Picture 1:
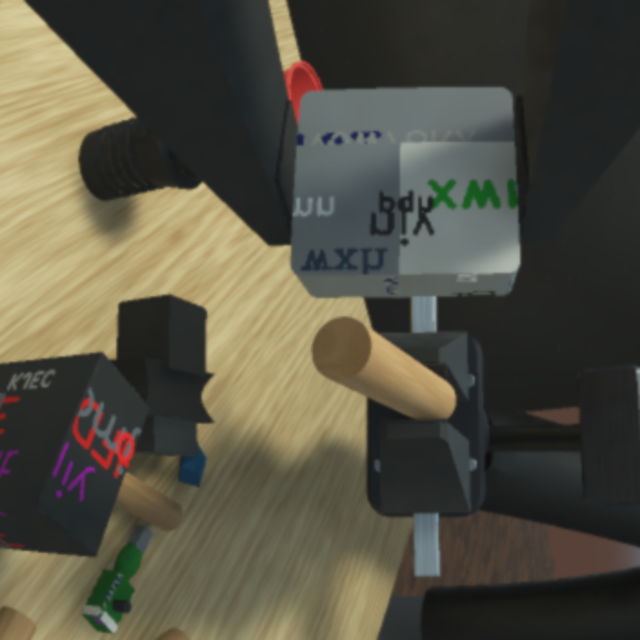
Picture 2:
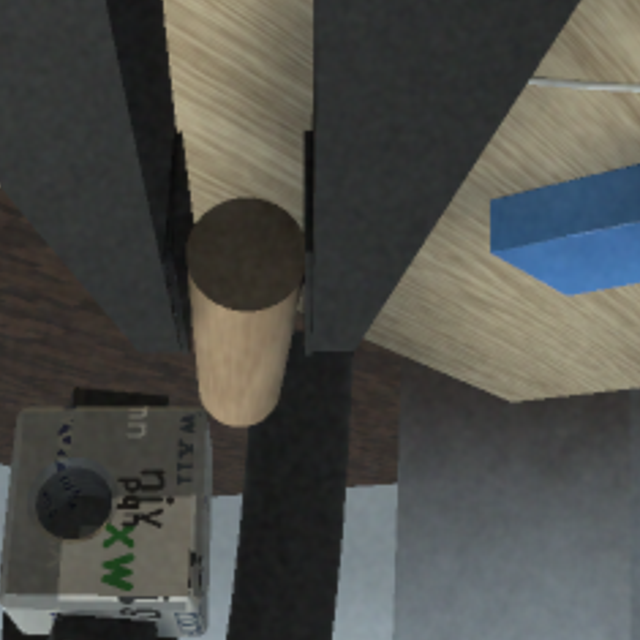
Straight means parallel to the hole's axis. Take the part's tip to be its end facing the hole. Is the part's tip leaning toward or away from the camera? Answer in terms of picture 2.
It's leaning away from the camera.
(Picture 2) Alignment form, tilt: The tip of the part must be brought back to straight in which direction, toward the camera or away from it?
The tip must be brought back 16.1° toward the camera.
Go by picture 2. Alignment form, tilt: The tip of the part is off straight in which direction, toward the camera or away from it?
The tip is off straight by 16.1° away from the camera.
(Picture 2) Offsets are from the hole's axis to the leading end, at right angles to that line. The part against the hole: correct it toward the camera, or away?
toward the camera
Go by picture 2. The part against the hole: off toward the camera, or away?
away
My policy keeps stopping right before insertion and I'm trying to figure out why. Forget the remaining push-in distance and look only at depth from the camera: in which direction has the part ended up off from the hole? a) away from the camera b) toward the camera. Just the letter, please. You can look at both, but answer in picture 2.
a
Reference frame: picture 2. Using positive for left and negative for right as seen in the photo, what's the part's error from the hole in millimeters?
-32.5 mm
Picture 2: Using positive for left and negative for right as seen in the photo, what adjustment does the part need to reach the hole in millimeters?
+32.5 mm
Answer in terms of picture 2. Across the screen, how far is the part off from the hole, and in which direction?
32.5 mm to the right
